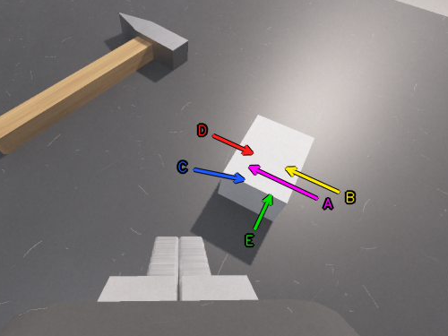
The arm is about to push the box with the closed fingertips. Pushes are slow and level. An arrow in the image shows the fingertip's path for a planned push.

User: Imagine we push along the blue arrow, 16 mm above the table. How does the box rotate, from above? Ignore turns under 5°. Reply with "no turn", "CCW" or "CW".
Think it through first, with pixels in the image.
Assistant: The push goes from (194, 169) to (242, 179).
In the image, it goes mostly right.
The center of mass is at (265, 166).
The push's line passes below the center of mass.
Pushing right, below the center of mass, turns it counterclockwise.
Answer: CCW
